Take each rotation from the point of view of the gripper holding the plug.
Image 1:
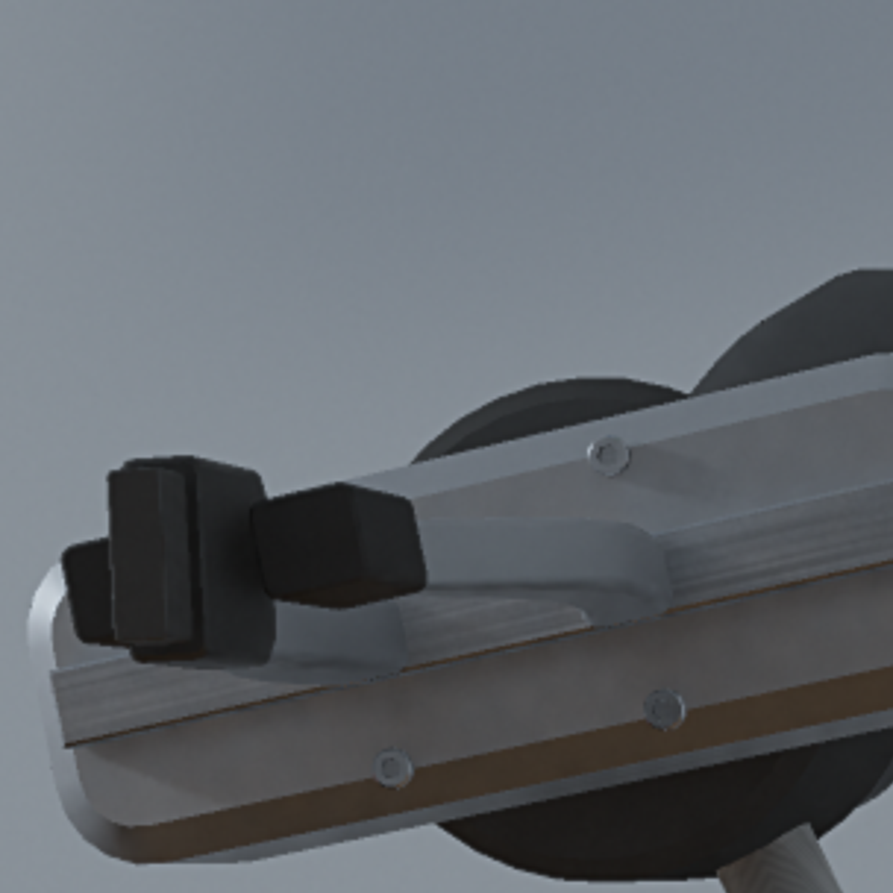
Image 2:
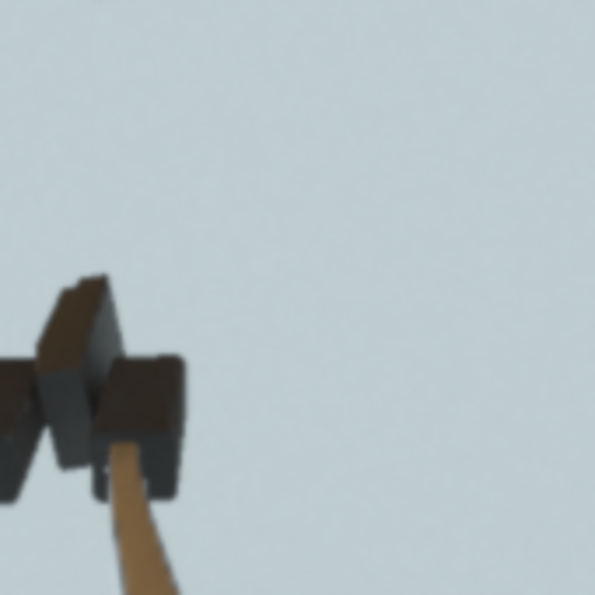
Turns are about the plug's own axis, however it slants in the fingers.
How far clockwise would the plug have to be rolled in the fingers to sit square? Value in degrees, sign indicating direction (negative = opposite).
8.9
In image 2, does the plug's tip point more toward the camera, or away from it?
away
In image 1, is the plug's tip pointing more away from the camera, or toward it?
toward
